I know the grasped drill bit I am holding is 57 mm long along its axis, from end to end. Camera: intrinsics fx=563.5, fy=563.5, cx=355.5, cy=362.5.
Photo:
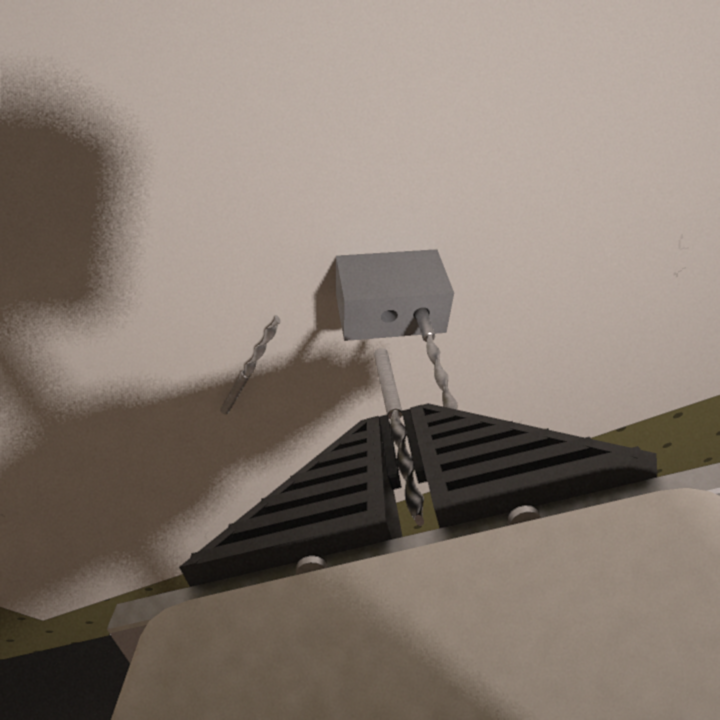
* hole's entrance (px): (389, 316)
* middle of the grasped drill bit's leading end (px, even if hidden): (380, 353)
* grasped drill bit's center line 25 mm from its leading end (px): (394, 413)
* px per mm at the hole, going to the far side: 2.2
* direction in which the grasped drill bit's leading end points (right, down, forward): [-0.11, -0.63, 0.77]
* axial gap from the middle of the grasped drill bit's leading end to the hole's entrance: 22.1 mm
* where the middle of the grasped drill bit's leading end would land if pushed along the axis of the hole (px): (369, 302)
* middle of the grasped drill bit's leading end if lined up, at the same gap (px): (402, 366)
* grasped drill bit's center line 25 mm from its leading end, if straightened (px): (396, 422)
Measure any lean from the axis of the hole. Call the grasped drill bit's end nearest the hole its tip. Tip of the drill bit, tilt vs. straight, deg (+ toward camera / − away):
-8.3°
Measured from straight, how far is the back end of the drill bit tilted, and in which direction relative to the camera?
8.3°, toward the camera
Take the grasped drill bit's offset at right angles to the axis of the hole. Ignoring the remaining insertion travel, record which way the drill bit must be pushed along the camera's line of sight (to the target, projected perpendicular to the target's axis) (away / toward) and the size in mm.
Away, 8.0 mm
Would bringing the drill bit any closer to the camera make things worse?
Yes
